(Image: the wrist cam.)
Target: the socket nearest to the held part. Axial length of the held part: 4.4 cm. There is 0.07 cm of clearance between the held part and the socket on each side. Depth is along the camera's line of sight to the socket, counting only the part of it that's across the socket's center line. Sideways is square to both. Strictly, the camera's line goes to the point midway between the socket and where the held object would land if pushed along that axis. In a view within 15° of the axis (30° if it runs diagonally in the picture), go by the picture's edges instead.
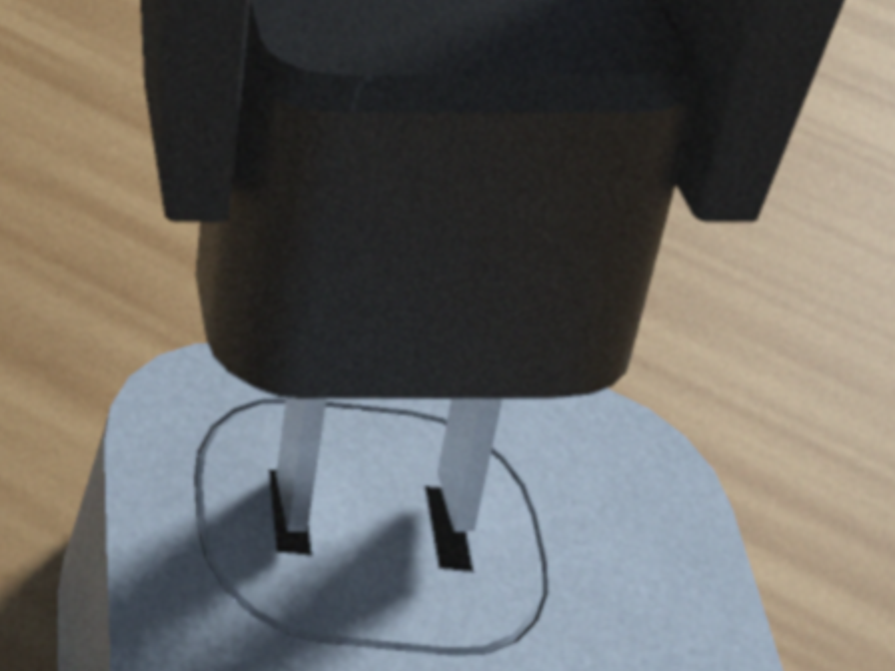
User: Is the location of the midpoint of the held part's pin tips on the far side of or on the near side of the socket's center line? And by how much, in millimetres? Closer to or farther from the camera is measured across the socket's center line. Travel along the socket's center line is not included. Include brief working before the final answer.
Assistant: Tip at (373, 505), socket at (369, 520)
Gap along the axis ≈ 1.6 mm
Pushed straight in, it lands at (367, 516)
Its miss has a component of 2.4 px to the far side
Scale that way ≈ 10.12 px/mm
Offset = 2.4 / 10.12 = 0.2 mm
=> far side, 0.2 mm

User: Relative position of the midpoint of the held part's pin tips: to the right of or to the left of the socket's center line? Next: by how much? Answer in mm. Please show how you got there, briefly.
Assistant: Tip at (373, 505), socket at (369, 520)
Gap along the axis ≈ 1.6 mm
Pushed straight in, it lands at (367, 516)
Its miss has a component of 3.7 px left
Scale that way ≈ 13.35 px/mm
Offset = 3.7 / 13.35 = 0.3 mm
=> left, 0.3 mm

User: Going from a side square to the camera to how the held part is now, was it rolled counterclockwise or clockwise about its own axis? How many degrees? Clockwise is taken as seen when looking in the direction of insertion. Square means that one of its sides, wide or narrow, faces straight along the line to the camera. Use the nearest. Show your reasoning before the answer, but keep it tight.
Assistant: Across its tip, its midline runs from (281, 505) to (464, 505)
Square to the camera, that would run from (281, 485) to (466, 525)
So it's rolled about 17° counterclockwise
=> counterclockwise, 17 degrees

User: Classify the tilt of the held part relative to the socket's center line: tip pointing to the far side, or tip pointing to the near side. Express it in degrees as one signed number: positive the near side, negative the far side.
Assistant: 6

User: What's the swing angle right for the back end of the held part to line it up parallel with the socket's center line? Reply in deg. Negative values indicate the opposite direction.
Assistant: 12

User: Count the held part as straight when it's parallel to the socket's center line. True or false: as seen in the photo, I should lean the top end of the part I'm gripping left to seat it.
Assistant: False

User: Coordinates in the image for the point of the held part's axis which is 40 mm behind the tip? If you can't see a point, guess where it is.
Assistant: (446, 68)

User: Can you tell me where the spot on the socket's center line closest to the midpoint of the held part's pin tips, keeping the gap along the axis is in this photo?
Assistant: (375, 509)

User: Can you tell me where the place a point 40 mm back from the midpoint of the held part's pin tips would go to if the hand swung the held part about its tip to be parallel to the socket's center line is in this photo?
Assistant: (553, 149)

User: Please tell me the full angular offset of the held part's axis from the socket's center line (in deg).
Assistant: 14 degrees

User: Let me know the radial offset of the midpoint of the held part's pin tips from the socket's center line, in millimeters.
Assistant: 0.4 mm
